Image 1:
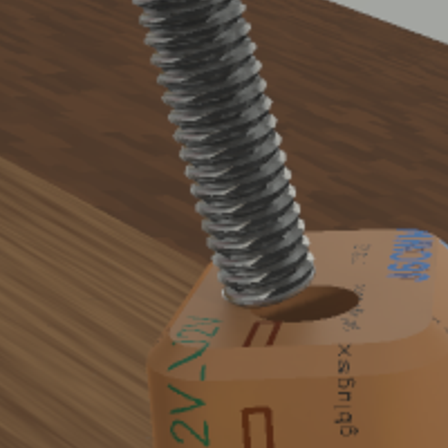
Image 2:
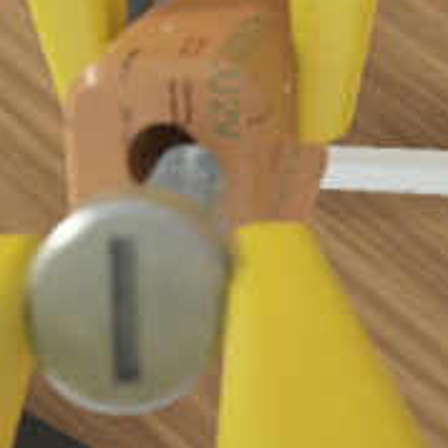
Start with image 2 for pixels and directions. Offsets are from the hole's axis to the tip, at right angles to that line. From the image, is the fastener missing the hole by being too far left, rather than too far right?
No
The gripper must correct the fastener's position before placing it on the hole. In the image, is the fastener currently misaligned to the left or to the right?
To the right
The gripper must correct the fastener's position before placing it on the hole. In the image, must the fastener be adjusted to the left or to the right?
To the left
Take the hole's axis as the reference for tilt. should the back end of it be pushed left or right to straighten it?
left
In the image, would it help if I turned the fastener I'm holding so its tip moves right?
Yes
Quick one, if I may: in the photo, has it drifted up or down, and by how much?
Down, 1.7 mm
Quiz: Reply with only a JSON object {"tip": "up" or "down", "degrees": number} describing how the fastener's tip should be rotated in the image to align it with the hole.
{"tip": "up", "degrees": 11}
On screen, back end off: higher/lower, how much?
Higher, 11°
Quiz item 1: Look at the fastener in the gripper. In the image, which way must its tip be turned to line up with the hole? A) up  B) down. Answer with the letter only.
A
